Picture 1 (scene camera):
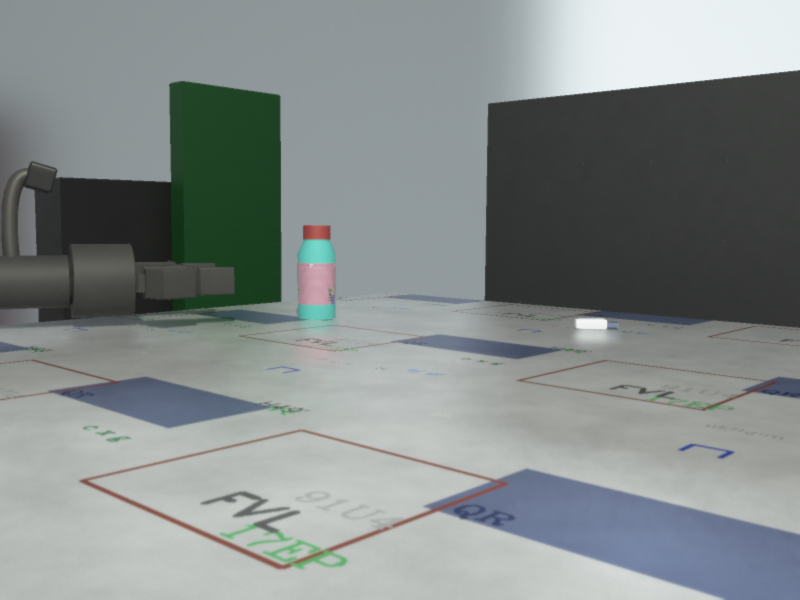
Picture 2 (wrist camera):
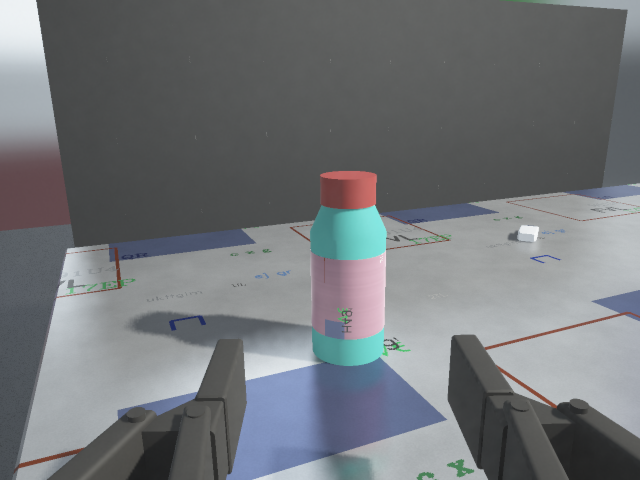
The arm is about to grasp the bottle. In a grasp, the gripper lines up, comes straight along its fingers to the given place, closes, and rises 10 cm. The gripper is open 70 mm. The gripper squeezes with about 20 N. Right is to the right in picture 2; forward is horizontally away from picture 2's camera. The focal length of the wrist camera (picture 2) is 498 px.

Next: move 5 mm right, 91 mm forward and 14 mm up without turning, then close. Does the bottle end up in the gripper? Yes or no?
Yes
